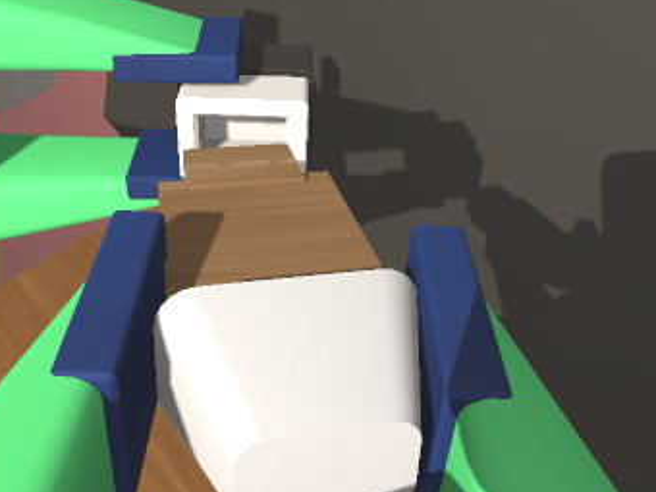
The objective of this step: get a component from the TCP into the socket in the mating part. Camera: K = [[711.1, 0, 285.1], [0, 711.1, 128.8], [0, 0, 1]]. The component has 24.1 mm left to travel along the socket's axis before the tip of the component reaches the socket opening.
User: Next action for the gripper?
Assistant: Swing the component's back end 12° left and 10° to the far side, pivoting on its tip. Shift the component 9.1 mm to the far side. Then slide it straight in.
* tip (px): (235, 173)
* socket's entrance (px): (242, 142)
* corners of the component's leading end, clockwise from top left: (185, 149), (284, 143), (283, 195), (187, 202)
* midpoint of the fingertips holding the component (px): (285, 283)
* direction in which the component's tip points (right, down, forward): [-0.20, -0.38, 0.90]
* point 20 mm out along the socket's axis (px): (232, 203)
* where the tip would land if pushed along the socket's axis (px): (247, 102)
